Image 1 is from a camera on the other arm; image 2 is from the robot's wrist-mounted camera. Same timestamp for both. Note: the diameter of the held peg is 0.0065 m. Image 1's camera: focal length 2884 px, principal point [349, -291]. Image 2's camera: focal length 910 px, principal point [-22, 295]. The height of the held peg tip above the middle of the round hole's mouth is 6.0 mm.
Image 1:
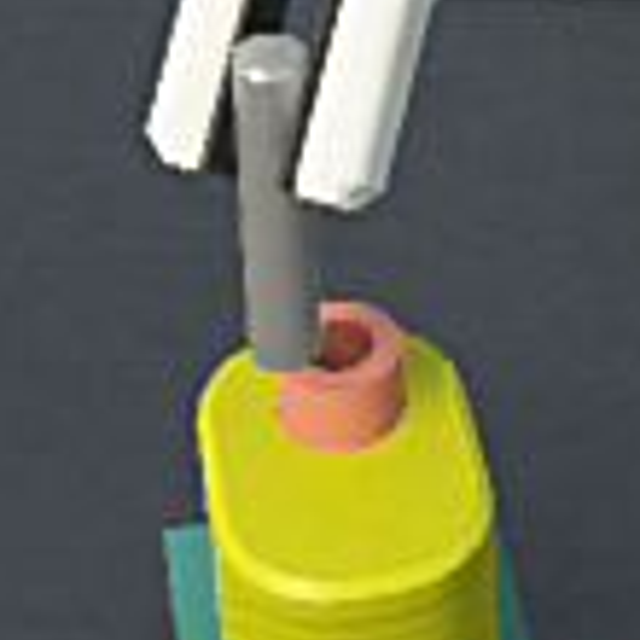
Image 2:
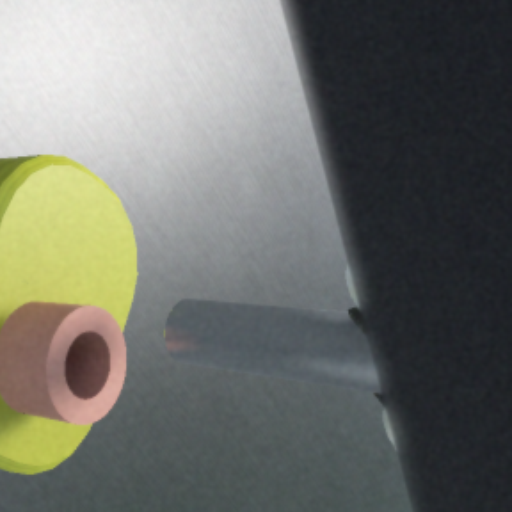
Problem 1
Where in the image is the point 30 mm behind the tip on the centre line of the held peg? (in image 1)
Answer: [270, 72]

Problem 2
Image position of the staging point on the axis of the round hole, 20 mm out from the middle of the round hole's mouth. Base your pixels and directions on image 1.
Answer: [323, 174]

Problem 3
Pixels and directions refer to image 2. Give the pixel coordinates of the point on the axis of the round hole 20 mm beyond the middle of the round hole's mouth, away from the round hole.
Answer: [270, 391]

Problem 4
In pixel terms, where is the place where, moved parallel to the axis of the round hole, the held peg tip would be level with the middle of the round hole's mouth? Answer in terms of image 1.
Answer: [290, 401]

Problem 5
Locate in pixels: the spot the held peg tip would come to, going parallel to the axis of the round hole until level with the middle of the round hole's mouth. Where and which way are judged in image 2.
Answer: [135, 326]

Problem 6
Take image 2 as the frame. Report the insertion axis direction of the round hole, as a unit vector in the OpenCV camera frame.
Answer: [-0.66, -0.05, 0.75]

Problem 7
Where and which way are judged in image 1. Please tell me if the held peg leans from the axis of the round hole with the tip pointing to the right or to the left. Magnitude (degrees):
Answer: Left, 2°

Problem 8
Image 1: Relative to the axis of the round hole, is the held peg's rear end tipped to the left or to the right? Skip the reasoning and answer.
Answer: Right

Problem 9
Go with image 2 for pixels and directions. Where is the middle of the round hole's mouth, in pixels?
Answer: [88, 365]

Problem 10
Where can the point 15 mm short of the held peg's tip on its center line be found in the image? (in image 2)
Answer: [323, 347]

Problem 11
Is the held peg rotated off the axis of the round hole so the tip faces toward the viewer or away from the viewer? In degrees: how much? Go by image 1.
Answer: Toward, 2°

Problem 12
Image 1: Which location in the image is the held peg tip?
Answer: [286, 351]

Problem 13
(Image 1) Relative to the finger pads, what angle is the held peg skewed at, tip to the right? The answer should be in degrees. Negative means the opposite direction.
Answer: 0

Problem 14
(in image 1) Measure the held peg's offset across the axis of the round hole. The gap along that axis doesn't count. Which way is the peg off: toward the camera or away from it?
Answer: Toward the camera, 6.7 mm.

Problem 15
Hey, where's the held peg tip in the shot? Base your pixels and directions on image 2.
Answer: [183, 330]

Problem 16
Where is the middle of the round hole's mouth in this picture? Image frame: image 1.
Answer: [337, 345]

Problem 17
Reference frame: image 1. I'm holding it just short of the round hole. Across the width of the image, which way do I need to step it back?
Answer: To the right.

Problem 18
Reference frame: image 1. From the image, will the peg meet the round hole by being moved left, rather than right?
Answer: No
